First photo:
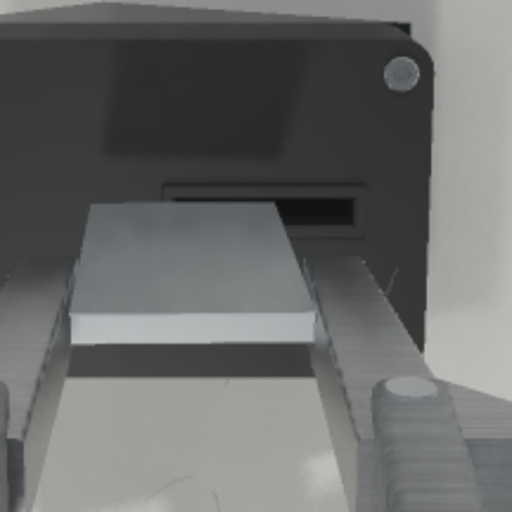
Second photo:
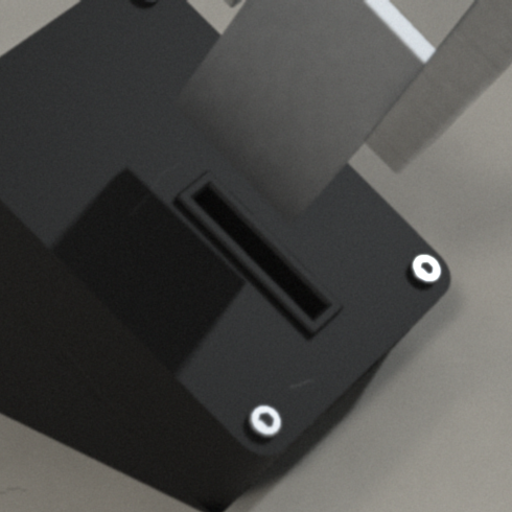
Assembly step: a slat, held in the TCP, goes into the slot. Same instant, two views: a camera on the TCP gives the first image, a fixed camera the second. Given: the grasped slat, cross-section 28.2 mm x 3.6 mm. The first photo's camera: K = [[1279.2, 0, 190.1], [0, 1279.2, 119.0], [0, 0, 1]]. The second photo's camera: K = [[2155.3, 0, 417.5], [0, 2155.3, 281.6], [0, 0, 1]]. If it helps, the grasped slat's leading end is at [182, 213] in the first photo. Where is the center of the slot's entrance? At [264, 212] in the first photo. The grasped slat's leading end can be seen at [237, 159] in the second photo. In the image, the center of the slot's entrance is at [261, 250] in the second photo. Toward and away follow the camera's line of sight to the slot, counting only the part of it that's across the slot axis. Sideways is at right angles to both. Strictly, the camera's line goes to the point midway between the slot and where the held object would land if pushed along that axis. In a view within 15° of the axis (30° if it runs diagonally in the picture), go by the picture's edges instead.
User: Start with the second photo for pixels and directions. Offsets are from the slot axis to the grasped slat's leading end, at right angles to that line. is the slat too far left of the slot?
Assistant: yes
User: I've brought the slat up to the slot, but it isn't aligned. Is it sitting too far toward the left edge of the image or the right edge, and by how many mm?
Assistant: The left edge, 13 mm
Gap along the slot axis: 10 mm
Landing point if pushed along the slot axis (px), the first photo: [183, 197]
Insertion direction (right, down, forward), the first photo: [0.00, -0.18, 0.98]
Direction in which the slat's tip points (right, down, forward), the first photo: [-0.03, -0.18, 0.98]
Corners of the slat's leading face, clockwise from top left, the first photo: [91, 203], [273, 201], [273, 224], [91, 225]
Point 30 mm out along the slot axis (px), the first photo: [276, 268]
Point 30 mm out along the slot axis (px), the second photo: [329, 164]
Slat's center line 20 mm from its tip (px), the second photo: [283, 100]
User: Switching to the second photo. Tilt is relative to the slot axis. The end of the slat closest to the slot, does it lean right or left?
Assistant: It leans left.
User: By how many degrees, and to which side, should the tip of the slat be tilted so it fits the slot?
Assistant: 2° to the right
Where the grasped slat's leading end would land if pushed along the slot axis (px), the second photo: [216, 188]
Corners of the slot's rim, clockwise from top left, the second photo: [194, 197], [210, 184], [328, 303], [313, 317]
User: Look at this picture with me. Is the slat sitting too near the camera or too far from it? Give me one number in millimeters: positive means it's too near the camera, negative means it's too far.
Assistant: -5 mm
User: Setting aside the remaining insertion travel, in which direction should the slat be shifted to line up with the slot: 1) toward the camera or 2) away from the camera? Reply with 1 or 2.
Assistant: 1
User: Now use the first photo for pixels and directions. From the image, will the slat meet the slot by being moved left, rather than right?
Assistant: No
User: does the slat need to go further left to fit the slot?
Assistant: no
